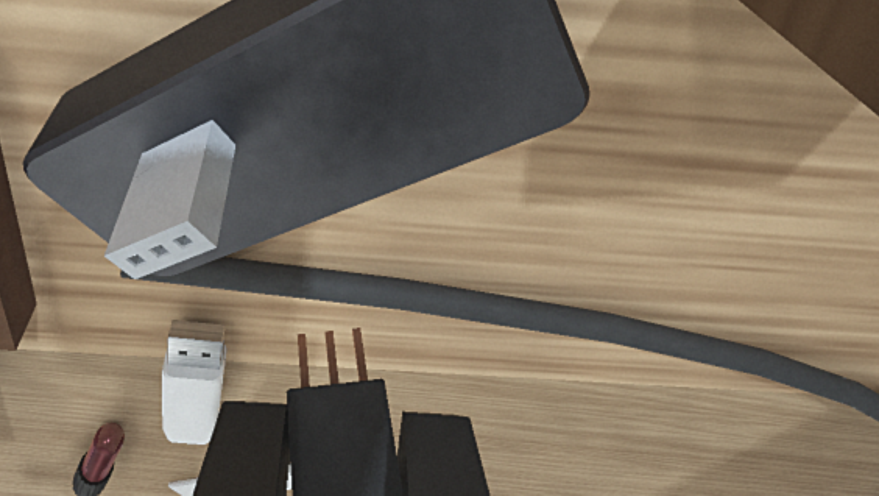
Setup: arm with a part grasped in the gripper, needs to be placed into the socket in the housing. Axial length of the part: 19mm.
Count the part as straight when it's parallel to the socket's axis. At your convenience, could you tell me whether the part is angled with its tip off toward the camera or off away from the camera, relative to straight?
Toward
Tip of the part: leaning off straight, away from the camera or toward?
Toward
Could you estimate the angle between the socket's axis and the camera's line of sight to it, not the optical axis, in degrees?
55 degrees
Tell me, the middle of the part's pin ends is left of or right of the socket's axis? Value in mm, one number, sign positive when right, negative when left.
21.4
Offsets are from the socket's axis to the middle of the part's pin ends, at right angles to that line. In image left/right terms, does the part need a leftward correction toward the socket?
Yes
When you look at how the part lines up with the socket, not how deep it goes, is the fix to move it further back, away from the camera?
No
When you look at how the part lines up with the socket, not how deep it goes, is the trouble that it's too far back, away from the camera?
Yes
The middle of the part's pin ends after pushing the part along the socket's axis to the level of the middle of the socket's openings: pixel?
[328, 320]
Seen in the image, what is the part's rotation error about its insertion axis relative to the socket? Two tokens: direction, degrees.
clockwise 30
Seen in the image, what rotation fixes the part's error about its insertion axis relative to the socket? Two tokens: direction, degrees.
anticlockwise 30
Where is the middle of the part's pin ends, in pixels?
[328, 332]
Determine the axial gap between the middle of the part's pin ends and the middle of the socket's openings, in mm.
1.6 mm
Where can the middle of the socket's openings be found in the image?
[159, 251]
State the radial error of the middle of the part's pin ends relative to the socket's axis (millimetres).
24.1 mm
